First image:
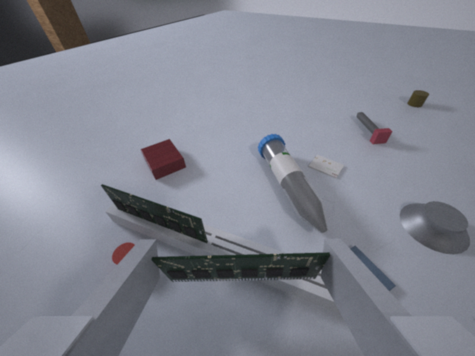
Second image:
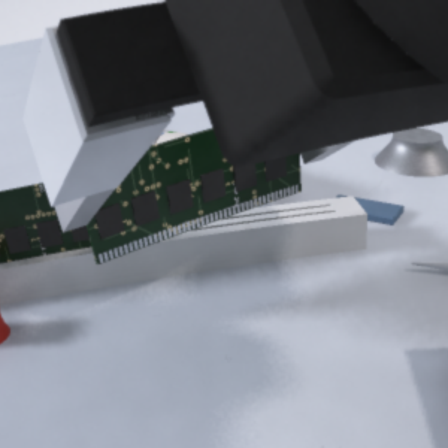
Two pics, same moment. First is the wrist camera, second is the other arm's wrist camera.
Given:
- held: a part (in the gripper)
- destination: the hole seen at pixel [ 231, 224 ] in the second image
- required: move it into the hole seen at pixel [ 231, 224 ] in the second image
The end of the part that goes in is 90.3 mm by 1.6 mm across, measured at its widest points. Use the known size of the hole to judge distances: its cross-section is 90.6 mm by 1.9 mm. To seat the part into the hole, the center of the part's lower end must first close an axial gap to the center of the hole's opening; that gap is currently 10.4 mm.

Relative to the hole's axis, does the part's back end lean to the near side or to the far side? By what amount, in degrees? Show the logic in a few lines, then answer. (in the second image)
Leading end at (204,224)
30 mm back along its center line: (195,152)
If it were straight, that would be at (195,151)
The difference has a component of 1.4 px to the near side
At about 0.85 px/mm, that's 1.4 / 0.85 = 1.6 mm
Its back end leans asin(1.6 / 30) = 3° that way, so its leading end points to the far side
Final answer: Near side, 3°
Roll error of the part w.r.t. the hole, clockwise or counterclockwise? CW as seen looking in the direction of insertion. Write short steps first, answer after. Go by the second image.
Across its leading end, its midline runs from (102,262) to (296,192)
Matched to the hole, that would run from (95,242) to (313,209)
So it's rolled about 22° counterclockwise
Final answer: Counterclockwise
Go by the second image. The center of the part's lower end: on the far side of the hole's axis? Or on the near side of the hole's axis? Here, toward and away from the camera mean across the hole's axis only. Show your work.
The second image: leading end at (204,224), hole at (231,224)
The first image: leading end at (242,279), hole at (268,265)
Let g be the gap along the axis, d the offset away from the second image's camera, and s the offset to the right in the second image
s ≈ -10.5 mm
In the second image it looks 0.9 mm out along the axis: 0.91 g + 0.42 d + 0.01 s = 0.9
In the first image it looks -11.8 mm out along the axis: 0.39 g + 0.9 d - 0.19 s = -11.8
Solving: g = 10.2 mm, d = -19.8 mm
Final answer: Near side
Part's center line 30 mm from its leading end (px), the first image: (239,261)
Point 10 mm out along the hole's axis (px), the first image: (269,259)
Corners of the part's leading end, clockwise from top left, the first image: (176,279), (310,276), (311,279), (175,282)
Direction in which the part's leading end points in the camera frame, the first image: [0.06, 0.67, 0.74]
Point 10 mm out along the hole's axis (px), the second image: (228,202)
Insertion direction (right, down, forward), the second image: [0.09, 0.79, 0.60]
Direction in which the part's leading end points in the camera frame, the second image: [0.09, 0.76, 0.64]
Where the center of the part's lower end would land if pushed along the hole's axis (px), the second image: (207,248)
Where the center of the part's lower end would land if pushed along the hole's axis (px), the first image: (242,285)
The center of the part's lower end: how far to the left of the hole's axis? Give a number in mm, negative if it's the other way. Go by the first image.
16.5
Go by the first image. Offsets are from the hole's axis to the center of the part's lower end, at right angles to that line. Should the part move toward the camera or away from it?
away
